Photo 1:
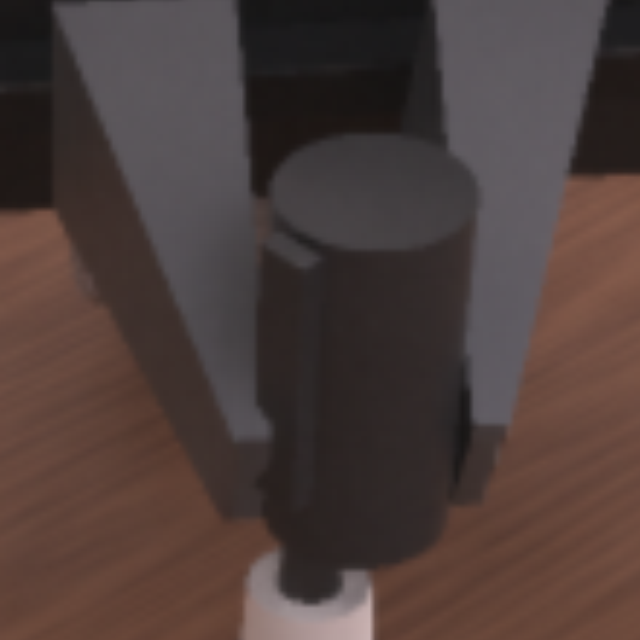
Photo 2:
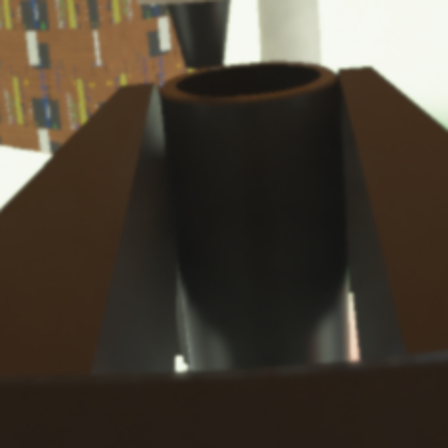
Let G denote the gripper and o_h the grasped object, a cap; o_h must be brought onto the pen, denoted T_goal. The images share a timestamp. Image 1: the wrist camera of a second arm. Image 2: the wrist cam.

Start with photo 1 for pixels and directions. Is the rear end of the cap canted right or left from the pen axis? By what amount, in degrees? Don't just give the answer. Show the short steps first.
Leading end at [355, 509]
30 mm back along its center line: [370, 258]
If it were straight, that would be at [369, 248]
The difference has a component of 2.0 px right
At about 11.01 px/mm, that's 2.0 / 11.01 = 0.2 mm
Its rear end leans asin(0.2 / 30) = 0° that way
So: 0°
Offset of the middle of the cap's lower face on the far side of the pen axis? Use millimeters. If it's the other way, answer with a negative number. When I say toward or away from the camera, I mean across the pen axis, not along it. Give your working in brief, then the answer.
Photo 1: leading end at [355, 509], pen at [311, 527]
Photo 2: leading end at [248, 78], pen at [204, 65]
Let g be the gap along the axis, d the offset away from photo 1's camera, and s the offset to the right in photo 1
s ≈ 4.2 mm
In photo 1 it looks 1.9 mm out along the axis: 0.79 g + 0.61 d - 0.01 s = 1.9
In photo 2 it looks 1.8 mm out along the axis: 0.99 g + 0.14 d - 0.01 s = 1.8
Solving: g = 1.7 mm, d = 0.9 mm
So: 0.9
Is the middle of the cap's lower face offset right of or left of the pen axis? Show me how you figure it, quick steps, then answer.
Leading end at [355, 509], pen at [311, 527]
Gap along the axis ≈ 1.7 mm
Pushed straight on, it lands at [354, 523]
Its miss has a component of 42.7 px right
Scale that way ≈ 10.12 px/mm
Offset = 42.7 / 10.12 = 4.2 mm
So: right
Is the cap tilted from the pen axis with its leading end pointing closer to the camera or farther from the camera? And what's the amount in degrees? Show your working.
If it were straight, the cap would be seen about 53° from end-on
It's seen about 50° from end-on
Its rear end leans 53 - 50 = 3° closer to the camera, so its leading end points farther from the camera
So: farther, 3°
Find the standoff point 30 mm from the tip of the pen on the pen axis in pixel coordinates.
[321, 268]
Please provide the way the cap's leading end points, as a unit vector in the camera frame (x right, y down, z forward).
[0.03, 0.70, 0.71]
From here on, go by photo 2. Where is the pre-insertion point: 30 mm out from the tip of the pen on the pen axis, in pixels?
[230, 331]
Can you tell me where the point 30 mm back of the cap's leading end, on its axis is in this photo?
[269, 336]
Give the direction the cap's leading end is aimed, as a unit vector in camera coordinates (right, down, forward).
[-0.09, -0.97, -0.23]
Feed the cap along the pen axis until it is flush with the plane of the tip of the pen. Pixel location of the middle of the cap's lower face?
[246, 62]
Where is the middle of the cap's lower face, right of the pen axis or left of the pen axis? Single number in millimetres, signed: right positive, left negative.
4.3
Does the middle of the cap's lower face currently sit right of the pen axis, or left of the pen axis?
right
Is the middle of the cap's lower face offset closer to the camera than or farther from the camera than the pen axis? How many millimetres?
closer, 0.4 mm
